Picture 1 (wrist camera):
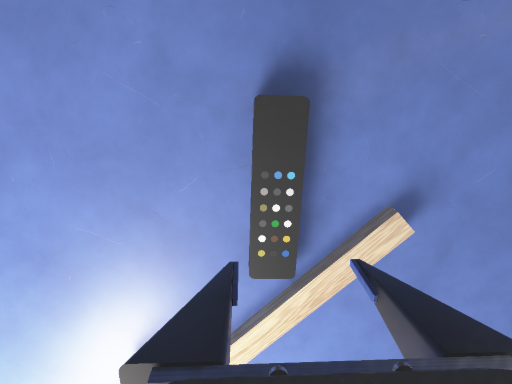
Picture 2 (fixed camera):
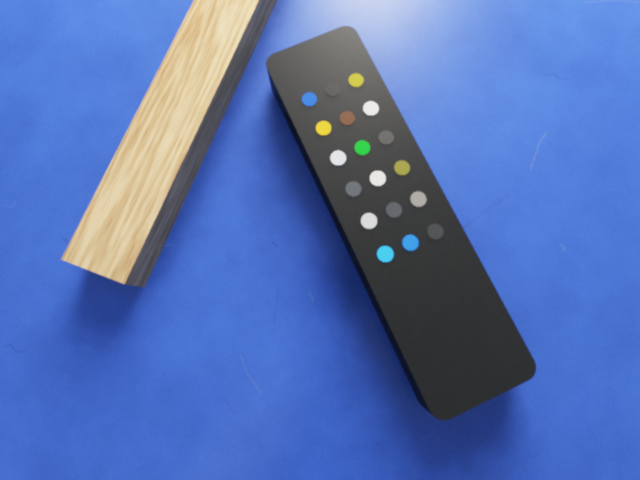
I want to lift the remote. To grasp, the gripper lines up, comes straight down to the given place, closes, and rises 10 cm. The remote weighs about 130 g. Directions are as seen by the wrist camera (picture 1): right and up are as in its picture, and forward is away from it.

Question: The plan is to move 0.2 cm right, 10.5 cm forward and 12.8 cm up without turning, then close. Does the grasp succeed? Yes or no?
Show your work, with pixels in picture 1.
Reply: Open fingertips: [248, 87] and [314, 87]
Their height above the table: 0.9 cm
Way in: clear.
Between the pads: nothing. They close 0.4 cm to the side of it.
Answer: No

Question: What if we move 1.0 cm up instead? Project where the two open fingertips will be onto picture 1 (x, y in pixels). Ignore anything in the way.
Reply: [238, 245] and [349, 243]

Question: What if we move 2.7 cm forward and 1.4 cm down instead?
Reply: [241, 276] and [336, 274]

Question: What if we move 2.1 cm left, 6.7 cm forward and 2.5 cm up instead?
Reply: [215, 209] and [294, 207]
